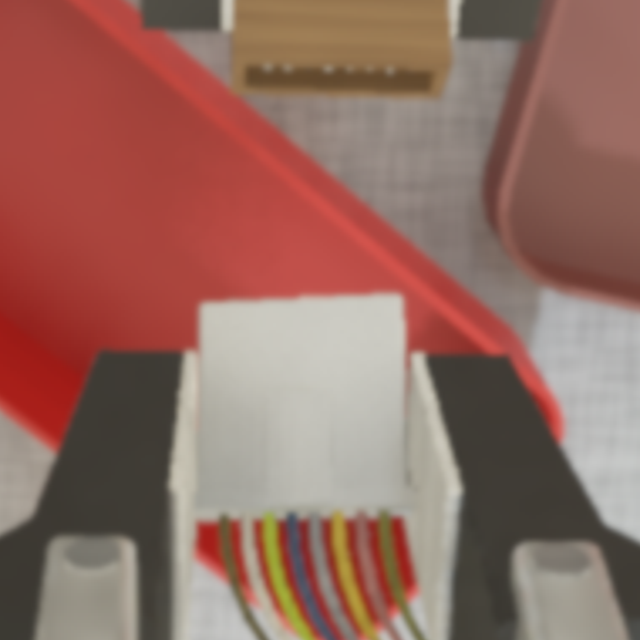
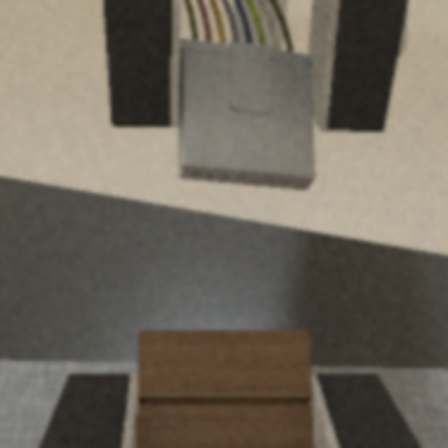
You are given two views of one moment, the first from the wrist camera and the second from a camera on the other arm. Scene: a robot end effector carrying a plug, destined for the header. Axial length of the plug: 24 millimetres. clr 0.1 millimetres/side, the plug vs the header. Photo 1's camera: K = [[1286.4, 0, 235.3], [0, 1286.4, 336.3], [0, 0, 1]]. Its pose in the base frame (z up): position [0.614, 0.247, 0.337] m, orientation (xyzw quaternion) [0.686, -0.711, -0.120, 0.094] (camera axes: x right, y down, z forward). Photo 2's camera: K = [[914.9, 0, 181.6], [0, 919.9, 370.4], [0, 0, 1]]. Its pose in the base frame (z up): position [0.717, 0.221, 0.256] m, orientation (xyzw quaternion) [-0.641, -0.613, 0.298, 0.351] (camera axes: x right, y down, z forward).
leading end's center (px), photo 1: (301, 305)
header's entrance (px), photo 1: (339, 79)
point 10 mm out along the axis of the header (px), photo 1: (340, 152)
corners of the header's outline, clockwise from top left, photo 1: (244, 65), (437, 70), (430, 93), (243, 88)
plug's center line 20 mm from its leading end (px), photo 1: (302, 475)
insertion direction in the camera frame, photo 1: [0.01, -0.94, 0.34]
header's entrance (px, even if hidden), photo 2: (222, 338)
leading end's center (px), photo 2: (247, 178)
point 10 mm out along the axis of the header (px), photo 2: (221, 280)
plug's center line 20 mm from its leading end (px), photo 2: (244, 76)
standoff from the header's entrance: 29 mm
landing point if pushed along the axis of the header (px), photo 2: (250, 342)
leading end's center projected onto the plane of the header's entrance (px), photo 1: (300, 85)

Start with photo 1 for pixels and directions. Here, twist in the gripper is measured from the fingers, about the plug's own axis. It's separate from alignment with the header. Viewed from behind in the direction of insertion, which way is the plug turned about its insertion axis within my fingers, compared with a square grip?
Anticlockwise

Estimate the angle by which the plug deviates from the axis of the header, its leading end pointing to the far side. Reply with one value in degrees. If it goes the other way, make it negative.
0

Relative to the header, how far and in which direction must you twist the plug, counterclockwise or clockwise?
Twist it 11° clockwise.

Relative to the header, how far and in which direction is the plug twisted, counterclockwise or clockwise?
It's twisted 11° counterclockwise.

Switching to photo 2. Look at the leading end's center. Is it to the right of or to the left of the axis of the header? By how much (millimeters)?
right, 4 mm
